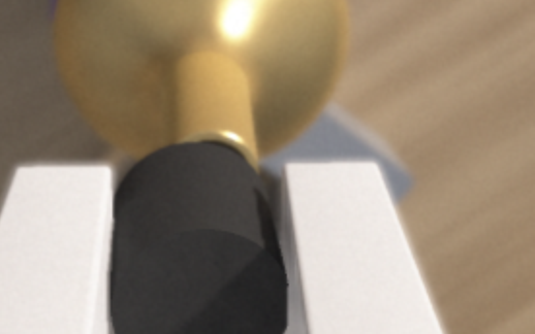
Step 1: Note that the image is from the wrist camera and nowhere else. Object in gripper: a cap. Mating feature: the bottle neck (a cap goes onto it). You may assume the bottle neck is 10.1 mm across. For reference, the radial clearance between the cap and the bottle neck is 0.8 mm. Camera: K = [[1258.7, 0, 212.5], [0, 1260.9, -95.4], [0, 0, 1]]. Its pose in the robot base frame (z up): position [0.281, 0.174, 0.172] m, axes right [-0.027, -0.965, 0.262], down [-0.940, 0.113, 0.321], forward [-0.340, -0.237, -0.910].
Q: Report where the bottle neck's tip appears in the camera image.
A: (210,175)
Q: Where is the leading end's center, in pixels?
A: (190,211)
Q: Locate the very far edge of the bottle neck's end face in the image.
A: (212,218)
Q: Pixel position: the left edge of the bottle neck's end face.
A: (161,178)
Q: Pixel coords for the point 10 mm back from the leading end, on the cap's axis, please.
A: (197,276)
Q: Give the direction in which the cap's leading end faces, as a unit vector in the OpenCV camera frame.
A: [-0.08, -0.30, 0.95]
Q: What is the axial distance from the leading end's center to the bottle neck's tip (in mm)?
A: 15.6 mm
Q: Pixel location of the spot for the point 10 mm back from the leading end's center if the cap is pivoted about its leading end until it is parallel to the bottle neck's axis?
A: (192,277)
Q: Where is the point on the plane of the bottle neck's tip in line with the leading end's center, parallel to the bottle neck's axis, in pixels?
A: (187,129)
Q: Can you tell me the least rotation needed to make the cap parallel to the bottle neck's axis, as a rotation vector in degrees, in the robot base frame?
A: [-2, 0, 0]
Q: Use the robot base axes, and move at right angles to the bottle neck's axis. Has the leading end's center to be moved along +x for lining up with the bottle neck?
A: no
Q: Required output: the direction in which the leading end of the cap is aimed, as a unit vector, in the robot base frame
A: [-0.04, -0.19, -0.98]
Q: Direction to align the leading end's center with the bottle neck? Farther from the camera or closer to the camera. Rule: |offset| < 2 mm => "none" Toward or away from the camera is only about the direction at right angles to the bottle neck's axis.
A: farther
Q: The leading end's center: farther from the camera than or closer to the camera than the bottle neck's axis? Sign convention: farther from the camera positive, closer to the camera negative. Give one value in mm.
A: -5.4
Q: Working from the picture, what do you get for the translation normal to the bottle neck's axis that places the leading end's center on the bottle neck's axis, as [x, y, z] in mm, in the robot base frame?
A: [-5.4, -2.0, 0.7]
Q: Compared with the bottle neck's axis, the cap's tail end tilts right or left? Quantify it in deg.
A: right, 2.5°
